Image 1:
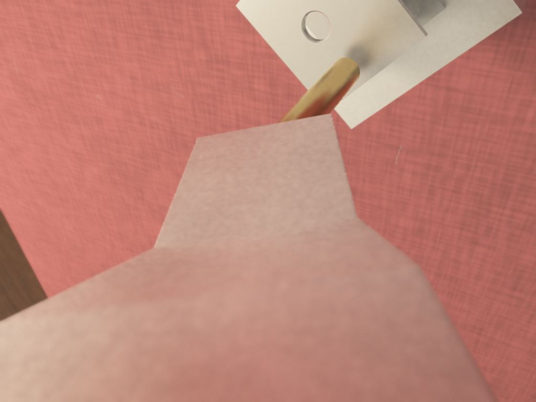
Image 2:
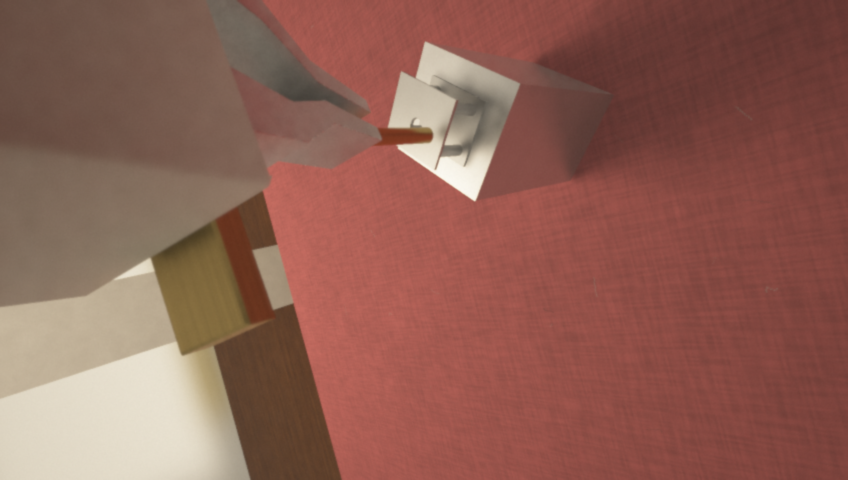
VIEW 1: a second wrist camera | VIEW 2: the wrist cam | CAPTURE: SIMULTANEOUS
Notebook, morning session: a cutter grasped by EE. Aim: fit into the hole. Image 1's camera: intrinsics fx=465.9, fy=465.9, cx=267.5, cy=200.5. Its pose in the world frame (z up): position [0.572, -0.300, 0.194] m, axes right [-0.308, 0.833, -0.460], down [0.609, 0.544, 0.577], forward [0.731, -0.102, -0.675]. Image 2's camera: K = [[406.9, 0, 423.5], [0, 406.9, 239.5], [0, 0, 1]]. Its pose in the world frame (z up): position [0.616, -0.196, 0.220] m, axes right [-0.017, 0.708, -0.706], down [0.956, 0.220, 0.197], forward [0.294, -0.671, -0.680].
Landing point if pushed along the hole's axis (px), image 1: (352, 64)
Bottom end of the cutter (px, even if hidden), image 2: (428, 135)
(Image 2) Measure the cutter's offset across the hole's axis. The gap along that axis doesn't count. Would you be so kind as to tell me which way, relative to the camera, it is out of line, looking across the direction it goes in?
Toward the camera
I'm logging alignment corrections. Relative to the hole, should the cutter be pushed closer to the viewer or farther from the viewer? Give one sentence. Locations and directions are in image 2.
It should be pushed farther from the viewer.
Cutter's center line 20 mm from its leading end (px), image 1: (310, 112)
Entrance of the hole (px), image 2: (415, 126)
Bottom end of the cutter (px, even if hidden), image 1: (347, 70)
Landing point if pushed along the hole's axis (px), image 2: (434, 135)
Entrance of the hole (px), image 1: (315, 27)
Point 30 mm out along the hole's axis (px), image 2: (356, 126)
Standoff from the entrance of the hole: 3.4 mm
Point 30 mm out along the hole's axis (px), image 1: (248, 83)
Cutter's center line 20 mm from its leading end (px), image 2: (389, 136)
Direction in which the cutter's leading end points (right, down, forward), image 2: [0.71, -0.20, 0.68]
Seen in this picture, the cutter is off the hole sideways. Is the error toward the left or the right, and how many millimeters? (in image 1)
Toward the right, 9.2 mm
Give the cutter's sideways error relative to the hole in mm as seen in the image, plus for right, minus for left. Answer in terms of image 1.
+9.2 mm
